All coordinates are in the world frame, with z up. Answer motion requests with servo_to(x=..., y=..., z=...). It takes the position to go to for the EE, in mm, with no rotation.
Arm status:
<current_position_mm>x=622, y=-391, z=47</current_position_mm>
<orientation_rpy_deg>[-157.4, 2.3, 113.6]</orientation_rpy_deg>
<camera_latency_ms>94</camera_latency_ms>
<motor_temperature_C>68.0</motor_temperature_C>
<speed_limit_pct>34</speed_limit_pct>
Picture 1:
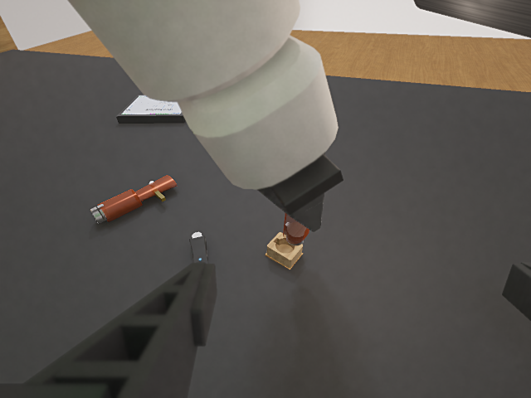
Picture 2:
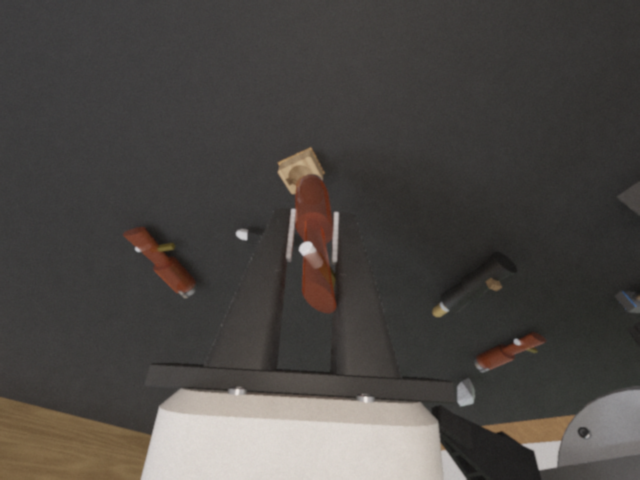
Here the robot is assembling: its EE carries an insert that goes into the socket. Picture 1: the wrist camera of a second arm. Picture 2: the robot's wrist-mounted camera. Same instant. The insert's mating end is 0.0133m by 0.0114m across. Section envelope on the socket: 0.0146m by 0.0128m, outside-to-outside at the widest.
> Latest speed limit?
34%
